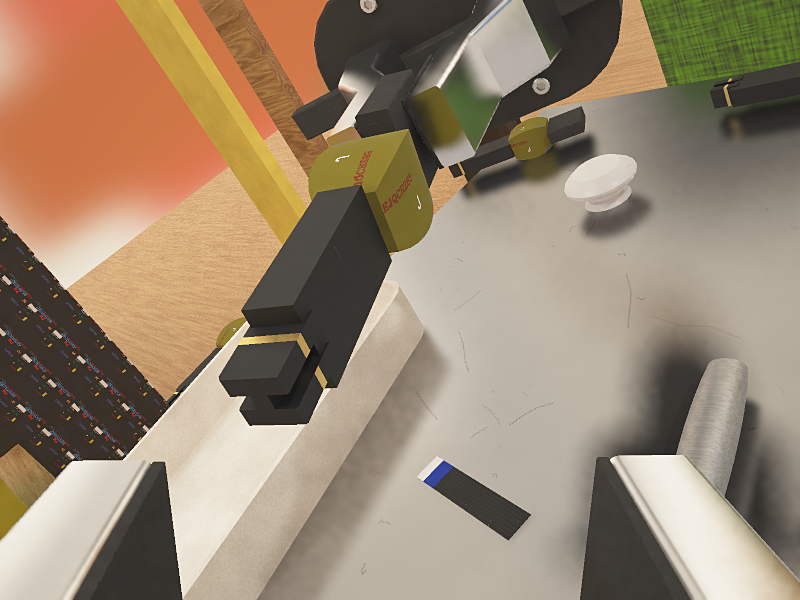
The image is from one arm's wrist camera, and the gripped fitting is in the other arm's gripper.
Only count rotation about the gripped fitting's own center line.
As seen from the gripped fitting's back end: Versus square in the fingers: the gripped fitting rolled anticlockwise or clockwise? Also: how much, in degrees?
13° anticlockwise

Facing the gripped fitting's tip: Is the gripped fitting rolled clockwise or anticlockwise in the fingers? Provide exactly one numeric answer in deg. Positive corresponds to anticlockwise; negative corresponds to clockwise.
-13

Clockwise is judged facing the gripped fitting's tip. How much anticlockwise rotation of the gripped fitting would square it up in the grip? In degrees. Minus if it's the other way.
13
